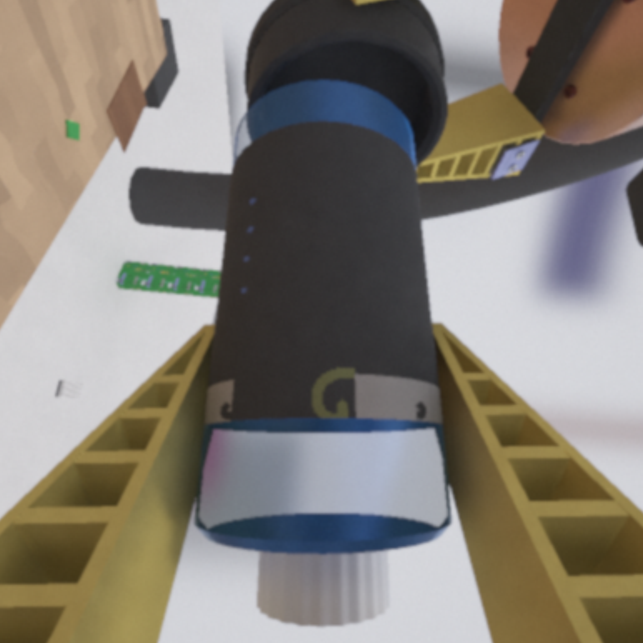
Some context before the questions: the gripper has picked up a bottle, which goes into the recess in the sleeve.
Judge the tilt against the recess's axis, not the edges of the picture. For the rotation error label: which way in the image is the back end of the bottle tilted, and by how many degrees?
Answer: Left, 2°
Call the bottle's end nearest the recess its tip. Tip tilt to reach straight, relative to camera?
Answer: 4° away from the camera.
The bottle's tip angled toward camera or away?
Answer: toward
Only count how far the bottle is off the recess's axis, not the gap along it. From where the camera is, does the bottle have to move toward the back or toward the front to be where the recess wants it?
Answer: back
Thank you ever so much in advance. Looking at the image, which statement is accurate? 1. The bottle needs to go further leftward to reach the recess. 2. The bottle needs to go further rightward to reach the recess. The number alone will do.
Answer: 2
